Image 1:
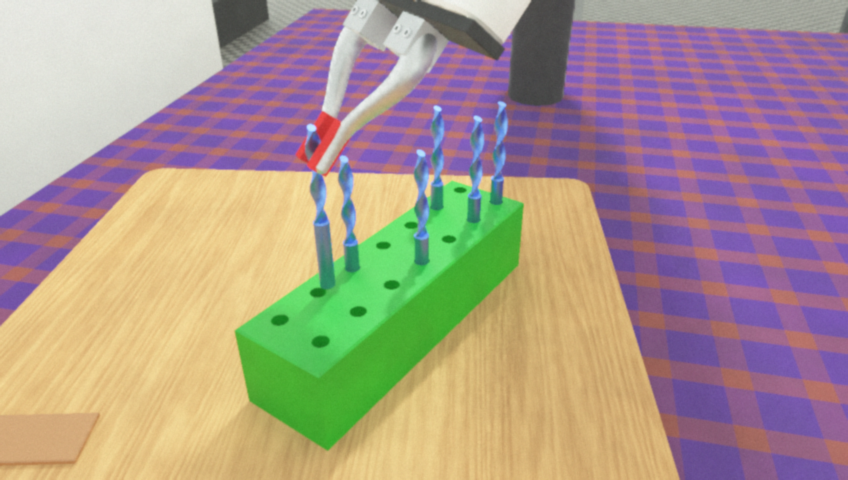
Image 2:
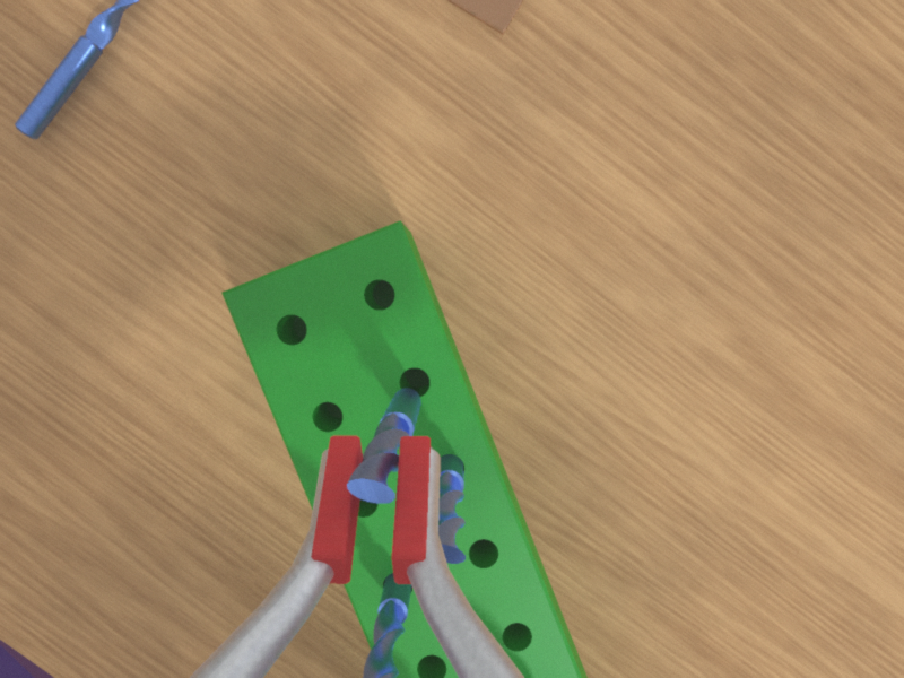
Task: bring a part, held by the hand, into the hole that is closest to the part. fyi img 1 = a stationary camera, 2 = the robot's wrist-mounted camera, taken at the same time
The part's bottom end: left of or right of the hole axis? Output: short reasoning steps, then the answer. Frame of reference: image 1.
Leading end at (327, 285), hole at (318, 292)
Gap along the axis ≈ 3.7 mm
Pushed straight in, it lands at (328, 291)
Its miss has a component of 10.4 px right
Scale that way ≈ 1.9 px/mm
Offset = 10.4 / 1.9 = 5.5 mm
Answer: Right
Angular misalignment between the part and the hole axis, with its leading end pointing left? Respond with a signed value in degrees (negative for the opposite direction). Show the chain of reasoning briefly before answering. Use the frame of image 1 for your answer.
Leading end at (327, 285)
50 mm back along its center line: (319, 202)
If it were straight, that would be at (319, 203)
The difference has a component of 0.0 px right
At about 2.07 px/mm, that's 0.0 / 2.07 = 0.0 mm
Its tail end leans asin(0.0 / 50) = 0° that way
Answer: 0
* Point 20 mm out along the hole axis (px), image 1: (314, 261)
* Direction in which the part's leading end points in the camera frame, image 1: [0.01, 0.85, 0.53]
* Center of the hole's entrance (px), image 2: (414, 382)
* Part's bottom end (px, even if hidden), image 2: (406, 401)
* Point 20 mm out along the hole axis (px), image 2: (410, 393)
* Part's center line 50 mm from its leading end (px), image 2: (391, 439)
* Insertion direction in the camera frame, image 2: [0.01, -0.08, 1.00]
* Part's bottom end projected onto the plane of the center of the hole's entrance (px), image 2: (407, 399)
